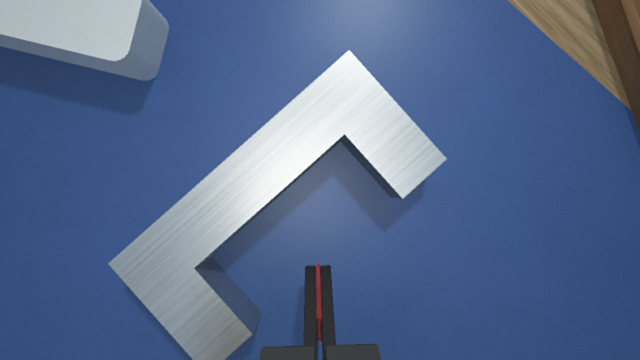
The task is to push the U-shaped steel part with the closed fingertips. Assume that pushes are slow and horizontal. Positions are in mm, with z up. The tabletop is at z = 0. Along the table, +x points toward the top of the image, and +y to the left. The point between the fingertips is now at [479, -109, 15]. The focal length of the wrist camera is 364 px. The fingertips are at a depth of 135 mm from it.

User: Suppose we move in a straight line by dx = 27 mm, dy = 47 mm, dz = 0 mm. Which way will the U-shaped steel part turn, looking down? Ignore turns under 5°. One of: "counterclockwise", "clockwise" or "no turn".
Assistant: clockwise
